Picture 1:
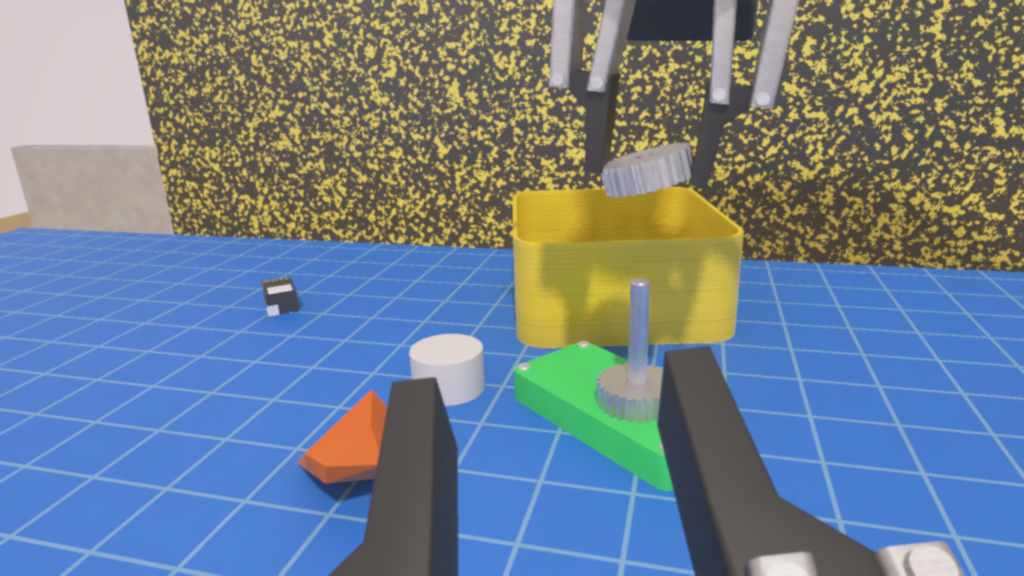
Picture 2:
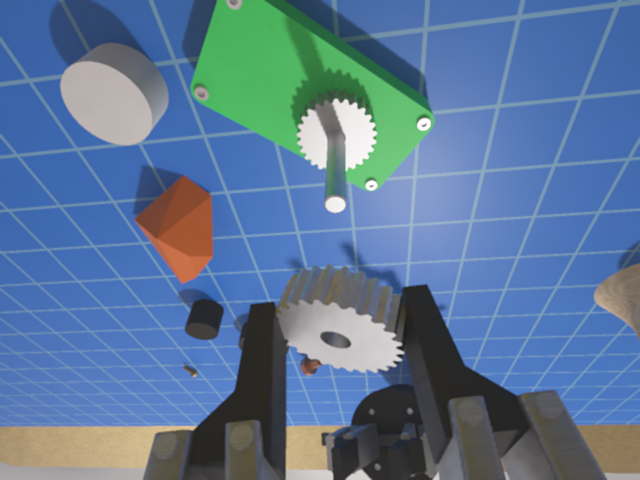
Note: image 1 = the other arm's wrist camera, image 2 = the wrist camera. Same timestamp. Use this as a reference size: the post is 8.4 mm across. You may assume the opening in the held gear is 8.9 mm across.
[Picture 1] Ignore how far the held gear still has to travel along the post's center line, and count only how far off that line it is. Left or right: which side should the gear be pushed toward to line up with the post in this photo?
left

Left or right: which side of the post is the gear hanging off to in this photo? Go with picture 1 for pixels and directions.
right

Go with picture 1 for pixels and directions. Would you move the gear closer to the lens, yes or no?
No

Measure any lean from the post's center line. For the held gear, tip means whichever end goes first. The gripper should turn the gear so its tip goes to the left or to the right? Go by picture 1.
So the tip goes to the left.

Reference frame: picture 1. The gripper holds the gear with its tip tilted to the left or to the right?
The tip is tilted to the right.

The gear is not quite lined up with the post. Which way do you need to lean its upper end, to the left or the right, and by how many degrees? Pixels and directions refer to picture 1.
To the right, 15°
